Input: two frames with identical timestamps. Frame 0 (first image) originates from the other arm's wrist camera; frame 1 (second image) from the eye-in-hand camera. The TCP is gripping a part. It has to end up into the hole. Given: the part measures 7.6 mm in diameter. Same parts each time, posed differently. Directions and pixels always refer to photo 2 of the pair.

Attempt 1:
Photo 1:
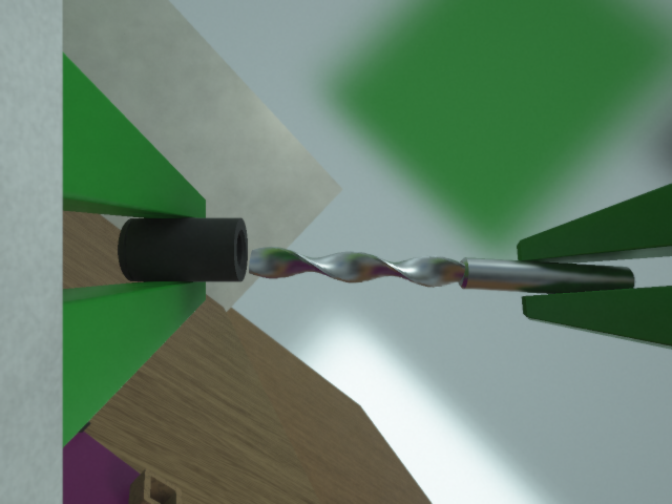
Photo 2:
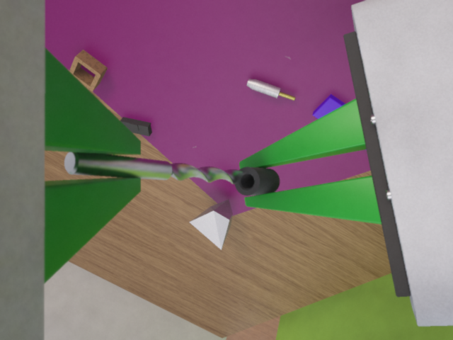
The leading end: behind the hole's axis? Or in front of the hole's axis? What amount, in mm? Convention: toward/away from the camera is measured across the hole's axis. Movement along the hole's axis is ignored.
behind, 4.0 mm

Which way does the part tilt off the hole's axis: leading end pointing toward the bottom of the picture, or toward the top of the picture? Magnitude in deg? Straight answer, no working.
down, 2°

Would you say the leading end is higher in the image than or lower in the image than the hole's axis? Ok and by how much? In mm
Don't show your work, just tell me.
higher, 2.0 mm

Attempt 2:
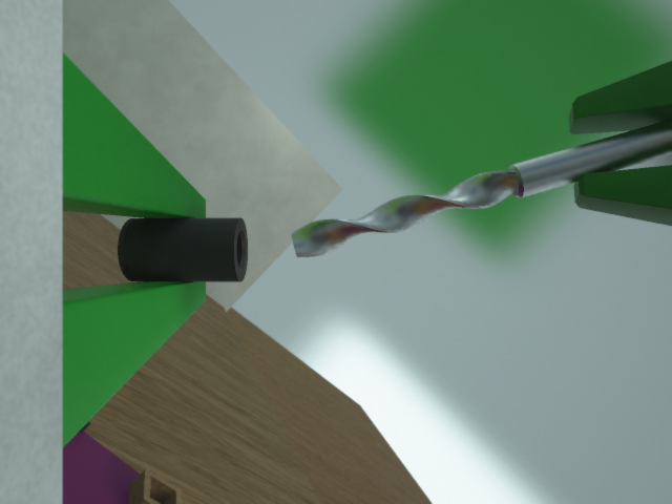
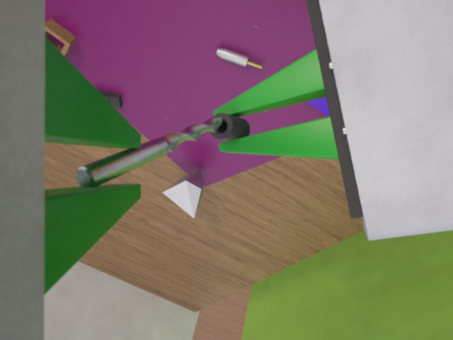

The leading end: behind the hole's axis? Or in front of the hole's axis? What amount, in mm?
in front, 4.8 mm

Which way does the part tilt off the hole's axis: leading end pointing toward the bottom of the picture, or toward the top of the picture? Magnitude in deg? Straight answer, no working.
up, 16°

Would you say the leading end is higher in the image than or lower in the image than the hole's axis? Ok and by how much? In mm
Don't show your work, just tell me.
higher, 1.1 mm
